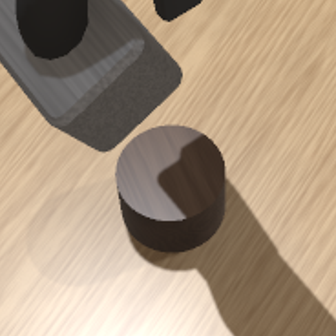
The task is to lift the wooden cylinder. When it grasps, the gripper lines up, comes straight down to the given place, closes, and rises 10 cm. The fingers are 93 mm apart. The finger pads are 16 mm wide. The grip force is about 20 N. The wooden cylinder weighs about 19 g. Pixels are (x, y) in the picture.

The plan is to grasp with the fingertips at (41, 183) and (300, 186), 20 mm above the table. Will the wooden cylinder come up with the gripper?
Yes.
